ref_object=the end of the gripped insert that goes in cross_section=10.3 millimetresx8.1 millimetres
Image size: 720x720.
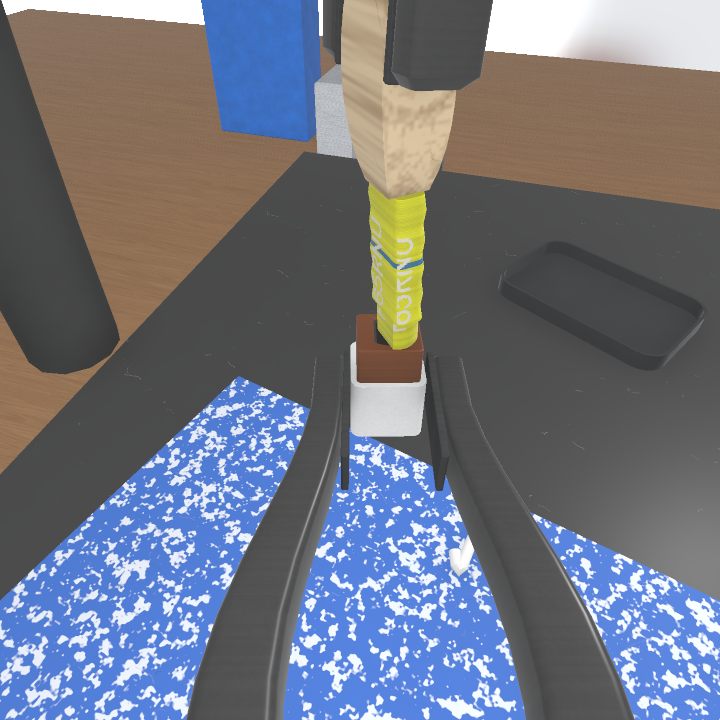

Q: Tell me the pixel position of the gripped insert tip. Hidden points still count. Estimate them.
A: [396, 336]
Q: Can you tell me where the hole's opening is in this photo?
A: [388, 331]
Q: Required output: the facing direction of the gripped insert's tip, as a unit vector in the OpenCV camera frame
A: [0.04, 0.74, 0.67]
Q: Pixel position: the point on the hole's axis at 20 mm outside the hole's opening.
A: [392, 259]
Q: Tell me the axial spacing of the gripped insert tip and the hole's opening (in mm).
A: 2 mm
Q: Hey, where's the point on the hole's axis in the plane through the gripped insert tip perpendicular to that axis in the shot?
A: [389, 325]
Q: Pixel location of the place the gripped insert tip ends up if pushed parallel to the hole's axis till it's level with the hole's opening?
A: [395, 342]
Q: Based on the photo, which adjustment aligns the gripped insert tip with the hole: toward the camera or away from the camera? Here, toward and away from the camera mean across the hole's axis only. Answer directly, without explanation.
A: away
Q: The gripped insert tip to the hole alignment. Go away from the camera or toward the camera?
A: away
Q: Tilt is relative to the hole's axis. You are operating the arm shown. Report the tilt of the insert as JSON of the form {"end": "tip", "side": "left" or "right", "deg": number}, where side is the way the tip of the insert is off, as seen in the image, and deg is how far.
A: {"end": "tip", "side": "right", "deg": 2.8}
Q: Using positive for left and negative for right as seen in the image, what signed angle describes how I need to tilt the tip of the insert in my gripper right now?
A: 2.8°
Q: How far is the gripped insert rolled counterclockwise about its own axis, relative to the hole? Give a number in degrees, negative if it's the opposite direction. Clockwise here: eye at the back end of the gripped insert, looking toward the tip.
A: 23.0
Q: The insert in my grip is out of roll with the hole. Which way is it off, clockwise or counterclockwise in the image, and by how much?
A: Counterclockwise, by 23.0°.
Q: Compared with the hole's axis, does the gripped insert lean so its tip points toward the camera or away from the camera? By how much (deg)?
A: away, 3.7 degrees
